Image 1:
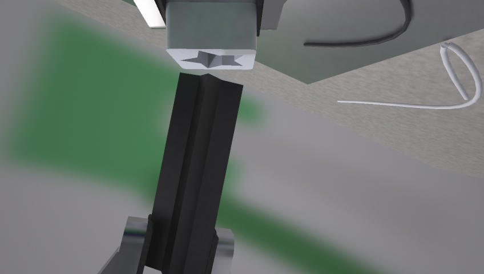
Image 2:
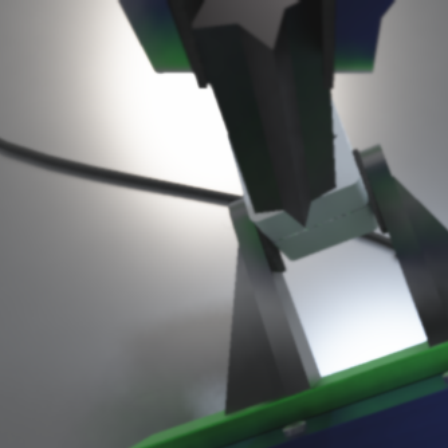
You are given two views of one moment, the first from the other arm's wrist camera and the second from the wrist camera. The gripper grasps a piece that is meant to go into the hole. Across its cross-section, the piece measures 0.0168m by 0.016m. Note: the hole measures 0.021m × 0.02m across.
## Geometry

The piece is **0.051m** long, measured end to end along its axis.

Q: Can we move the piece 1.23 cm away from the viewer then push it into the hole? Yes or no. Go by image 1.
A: No. Tilt the piece's tail end 11 deg to the right, pivoting on its tip. Turn it 17 deg anticlockwise, as seen from its tail end. Then make that move, and push it straight in.
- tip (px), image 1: (212, 80)
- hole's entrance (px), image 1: (214, 60)
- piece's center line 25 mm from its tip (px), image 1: (194, 172)
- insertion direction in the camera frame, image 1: [0.01, -1.00, -0.03]
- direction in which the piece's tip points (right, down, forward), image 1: [0.20, -0.98, -0.01]
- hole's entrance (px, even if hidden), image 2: (290, 154)
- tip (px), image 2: (291, 188)
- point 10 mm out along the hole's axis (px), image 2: (275, 131)
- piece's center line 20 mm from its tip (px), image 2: (280, 133)
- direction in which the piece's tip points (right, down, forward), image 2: [0.05, 0.26, 0.97]
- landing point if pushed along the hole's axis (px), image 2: (303, 205)
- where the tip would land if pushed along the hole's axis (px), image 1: (213, 48)
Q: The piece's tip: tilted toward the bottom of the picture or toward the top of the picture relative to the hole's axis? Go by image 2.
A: down
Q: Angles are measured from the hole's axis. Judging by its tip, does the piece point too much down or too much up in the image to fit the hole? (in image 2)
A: down
